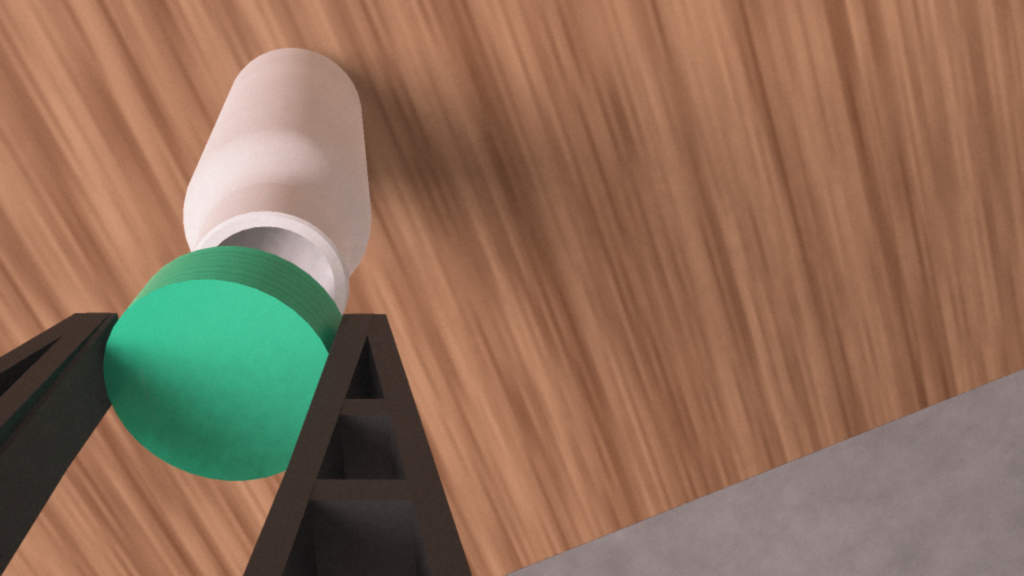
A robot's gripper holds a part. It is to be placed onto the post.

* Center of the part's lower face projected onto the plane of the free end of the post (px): (255, 276)
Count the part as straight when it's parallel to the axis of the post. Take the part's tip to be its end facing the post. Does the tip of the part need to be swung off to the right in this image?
No.
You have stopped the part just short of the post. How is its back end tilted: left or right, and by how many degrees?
Left, 9°
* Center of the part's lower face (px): (242, 345)
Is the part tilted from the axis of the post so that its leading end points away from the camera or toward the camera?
Toward
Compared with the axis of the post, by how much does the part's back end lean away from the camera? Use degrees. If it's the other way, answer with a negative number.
+5
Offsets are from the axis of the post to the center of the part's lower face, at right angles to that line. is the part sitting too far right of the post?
no
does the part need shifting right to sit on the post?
yes
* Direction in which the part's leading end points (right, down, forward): [0.02, -0.43, 0.90]
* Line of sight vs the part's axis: 32°
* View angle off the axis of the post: 23°
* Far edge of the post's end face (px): (256, 355)
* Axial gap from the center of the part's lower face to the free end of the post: 26 mm
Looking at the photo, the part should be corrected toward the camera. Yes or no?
No
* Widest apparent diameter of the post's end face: 157 px
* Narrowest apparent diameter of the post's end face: 140 px
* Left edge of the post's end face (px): (189, 275)
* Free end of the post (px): (268, 288)
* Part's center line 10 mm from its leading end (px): (223, 381)
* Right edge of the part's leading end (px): (348, 369)
